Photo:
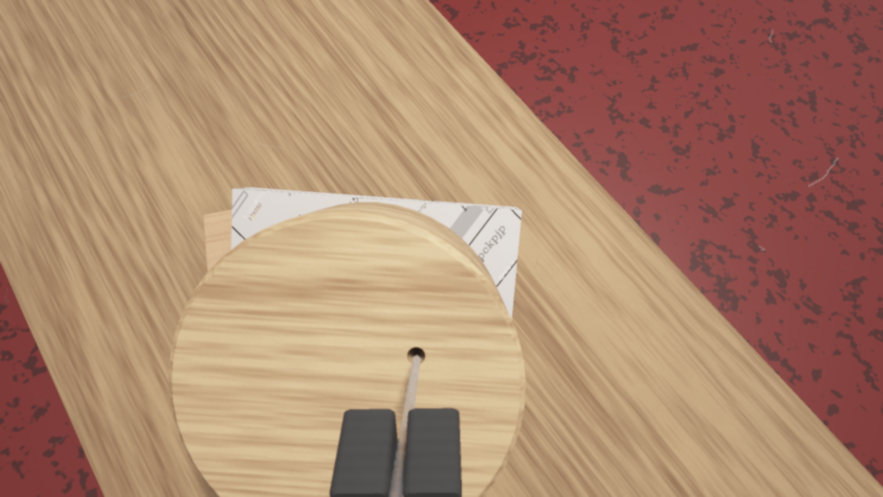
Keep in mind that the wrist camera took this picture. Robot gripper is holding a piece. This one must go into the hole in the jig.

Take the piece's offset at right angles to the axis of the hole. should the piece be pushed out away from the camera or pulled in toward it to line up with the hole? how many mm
pushed out away from the camera, 0.8 mm
